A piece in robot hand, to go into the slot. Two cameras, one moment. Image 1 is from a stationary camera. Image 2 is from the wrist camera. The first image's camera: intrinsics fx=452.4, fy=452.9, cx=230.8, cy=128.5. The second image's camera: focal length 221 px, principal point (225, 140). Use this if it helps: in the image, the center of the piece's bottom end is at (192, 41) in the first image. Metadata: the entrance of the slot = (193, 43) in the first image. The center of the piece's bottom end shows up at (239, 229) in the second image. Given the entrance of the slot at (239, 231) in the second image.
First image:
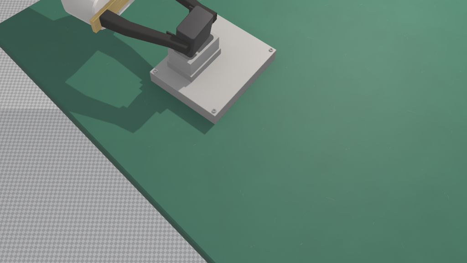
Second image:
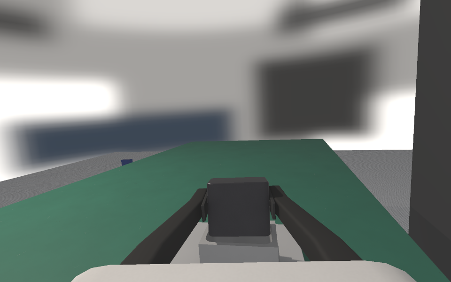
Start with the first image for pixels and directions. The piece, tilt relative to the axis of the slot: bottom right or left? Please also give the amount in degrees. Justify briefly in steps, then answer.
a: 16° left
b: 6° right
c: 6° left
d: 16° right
Bottom at (192, 41)
30 mm back along its center line: (194, 27)
If it were straight, that would be at (191, 25)
The difference has a component of 2.7 px right
At about 0.82 px/mm, that's 2.7 / 0.82 = 3.3 mm
Its top leans asin(3.3 / 30) = 6° that way, so its bottom points left
=> c

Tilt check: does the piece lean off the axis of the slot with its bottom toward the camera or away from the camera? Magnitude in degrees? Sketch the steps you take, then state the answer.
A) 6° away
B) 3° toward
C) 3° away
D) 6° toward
If it were straight, the piece would be seen about 41° from end-on
It's seen about 35° from end-on
Its top leans 41 - 35 = 6° toward the camera, so its bottom points away from the camera
=> A

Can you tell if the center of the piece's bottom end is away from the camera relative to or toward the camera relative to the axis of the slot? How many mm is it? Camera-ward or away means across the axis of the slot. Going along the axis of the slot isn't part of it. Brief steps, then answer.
The first image: bottom at (192, 41), slot at (193, 43)
The second image: bottom at (239, 229), slot at (239, 231)
Let g be the gap along the axis, d the offset away from the first image's camera, and s the offset to the right in the first image
s ≈ -1.4 mm
In the first image it looks 2.4 mm out along the axis: 0.65 g + 0.76 d = 2.4
In the second image it looks 1.2 mm out along the axis: 0.86 g - 0.28 d + 0.42 s = 1.2
Solving: g = 2.4 mm, d = 1.1 mm
=> Away, 1.1 mm

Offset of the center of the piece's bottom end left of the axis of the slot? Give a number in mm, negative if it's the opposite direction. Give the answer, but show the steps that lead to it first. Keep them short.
Bottom at (192, 41), slot at (193, 43)
Gap along the axis ≈ 2.4 mm
Pushed straight in, it lands at (192, 42)
Its miss has a component of 1.1 px left
Scale that way ≈ 0.78 px/mm
Offset = 1.1 / 0.78 = 1.4 mm
=> +1.4

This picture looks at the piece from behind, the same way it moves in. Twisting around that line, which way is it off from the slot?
Counterclockwise.

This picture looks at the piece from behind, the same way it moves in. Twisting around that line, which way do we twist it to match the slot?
Clockwise.
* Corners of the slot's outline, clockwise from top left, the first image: (171, 49), (197, 25), (215, 37), (190, 61)
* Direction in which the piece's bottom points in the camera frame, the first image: [-0.16, 0.40, 0.90]
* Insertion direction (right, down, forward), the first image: [-0.04, 0.49, 0.87]
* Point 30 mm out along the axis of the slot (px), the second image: (237, 196)
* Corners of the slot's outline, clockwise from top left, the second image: (212, 221), (271, 222), (273, 244), (203, 241)
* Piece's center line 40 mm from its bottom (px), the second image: (237, 179)
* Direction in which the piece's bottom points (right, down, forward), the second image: [0.04, 1.00, -0.01]
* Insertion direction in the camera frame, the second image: [0.06, 0.99, 0.14]
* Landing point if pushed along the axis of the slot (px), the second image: (239, 232)
